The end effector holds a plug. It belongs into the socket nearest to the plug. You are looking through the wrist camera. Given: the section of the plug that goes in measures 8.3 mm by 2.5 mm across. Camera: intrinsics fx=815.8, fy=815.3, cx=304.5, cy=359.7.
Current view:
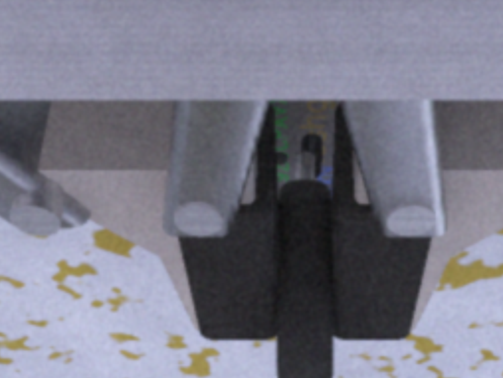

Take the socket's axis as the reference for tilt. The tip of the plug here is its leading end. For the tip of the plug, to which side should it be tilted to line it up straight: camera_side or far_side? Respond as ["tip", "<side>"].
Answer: ["tip", "far_side"]

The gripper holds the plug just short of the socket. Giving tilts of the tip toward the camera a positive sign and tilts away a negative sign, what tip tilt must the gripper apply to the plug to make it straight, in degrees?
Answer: -2°

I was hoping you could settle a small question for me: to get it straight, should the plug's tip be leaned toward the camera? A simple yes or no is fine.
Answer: No

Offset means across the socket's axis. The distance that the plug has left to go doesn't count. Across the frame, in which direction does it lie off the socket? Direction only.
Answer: left

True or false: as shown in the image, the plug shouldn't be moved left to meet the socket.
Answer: True

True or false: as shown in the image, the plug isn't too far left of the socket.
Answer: False

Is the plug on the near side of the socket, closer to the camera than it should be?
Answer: Yes

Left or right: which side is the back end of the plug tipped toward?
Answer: Left

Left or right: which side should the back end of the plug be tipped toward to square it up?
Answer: Right
